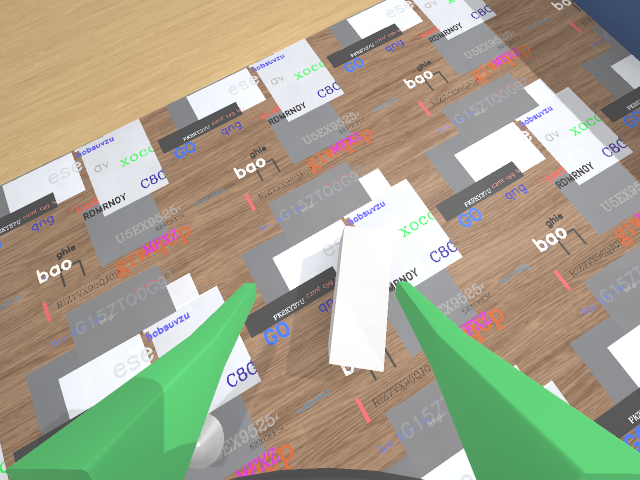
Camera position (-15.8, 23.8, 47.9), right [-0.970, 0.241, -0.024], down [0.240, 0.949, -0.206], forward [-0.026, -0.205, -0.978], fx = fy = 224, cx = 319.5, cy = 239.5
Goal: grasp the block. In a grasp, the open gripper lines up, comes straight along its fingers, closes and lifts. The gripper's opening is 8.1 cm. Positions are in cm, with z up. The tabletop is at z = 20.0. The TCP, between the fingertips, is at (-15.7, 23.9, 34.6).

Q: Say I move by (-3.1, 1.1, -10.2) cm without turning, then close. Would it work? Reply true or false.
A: true
